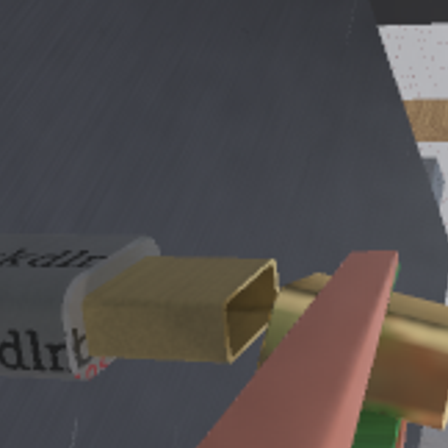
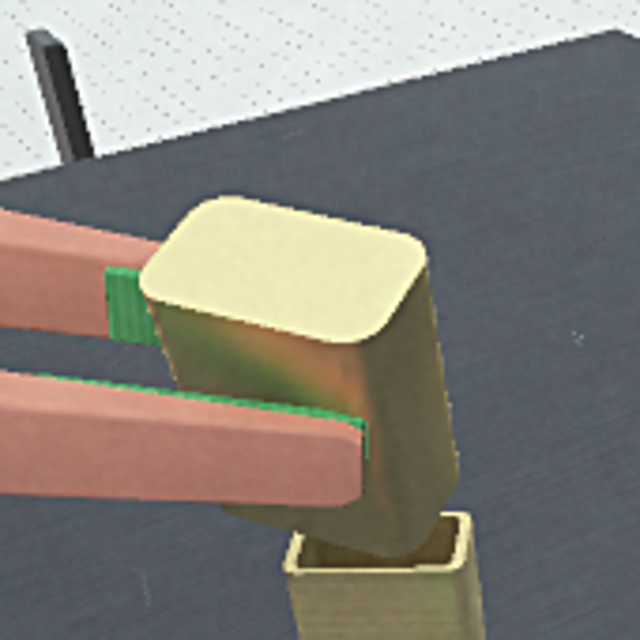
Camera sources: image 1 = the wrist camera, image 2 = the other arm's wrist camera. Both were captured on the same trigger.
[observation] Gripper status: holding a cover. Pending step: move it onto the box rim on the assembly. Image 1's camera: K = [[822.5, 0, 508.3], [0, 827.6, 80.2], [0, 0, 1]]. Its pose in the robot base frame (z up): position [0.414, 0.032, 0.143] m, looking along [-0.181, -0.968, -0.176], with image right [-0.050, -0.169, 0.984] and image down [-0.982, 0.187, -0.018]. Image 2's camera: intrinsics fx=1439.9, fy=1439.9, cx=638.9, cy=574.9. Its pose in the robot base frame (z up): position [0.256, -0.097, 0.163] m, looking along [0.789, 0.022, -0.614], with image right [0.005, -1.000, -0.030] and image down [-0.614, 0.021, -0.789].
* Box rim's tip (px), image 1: (253, 308)
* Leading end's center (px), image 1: (290, 322)
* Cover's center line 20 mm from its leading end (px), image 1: (427, 358)
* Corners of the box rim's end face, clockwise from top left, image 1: (220, 303), (275, 256), (281, 312), (228, 367)
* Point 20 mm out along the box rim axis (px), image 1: (386, 312)
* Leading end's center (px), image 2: (339, 486)
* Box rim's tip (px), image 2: (379, 541)
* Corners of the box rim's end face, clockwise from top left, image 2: (300, 514), (472, 511), (462, 570), (280, 573)
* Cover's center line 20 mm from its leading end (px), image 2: (296, 315)
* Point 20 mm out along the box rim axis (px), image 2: (345, 349)
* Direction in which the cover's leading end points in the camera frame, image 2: [0.01, 0.62, 0.79]
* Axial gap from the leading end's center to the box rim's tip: 6.7 mm
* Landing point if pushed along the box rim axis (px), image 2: (351, 547)
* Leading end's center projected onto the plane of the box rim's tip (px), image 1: (245, 320)
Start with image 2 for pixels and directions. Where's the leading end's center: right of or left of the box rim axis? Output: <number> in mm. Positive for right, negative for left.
-2.6
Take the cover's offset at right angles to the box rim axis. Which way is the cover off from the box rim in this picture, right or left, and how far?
Left, 2.6 mm
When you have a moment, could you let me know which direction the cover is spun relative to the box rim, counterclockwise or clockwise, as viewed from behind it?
Clockwise
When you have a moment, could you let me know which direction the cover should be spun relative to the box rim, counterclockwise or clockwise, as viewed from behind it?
Counterclockwise
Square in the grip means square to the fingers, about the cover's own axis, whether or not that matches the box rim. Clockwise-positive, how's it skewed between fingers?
+18°
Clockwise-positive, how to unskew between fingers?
-18°
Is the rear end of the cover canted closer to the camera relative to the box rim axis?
Yes
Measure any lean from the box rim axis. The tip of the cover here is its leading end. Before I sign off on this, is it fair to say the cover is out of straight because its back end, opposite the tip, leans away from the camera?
No
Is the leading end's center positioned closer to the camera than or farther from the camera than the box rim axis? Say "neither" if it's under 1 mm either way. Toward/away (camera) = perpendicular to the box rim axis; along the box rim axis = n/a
neither
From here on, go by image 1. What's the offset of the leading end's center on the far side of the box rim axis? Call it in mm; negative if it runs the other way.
-1.8
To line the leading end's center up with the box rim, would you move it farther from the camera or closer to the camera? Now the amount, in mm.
Farther, 1.8 mm
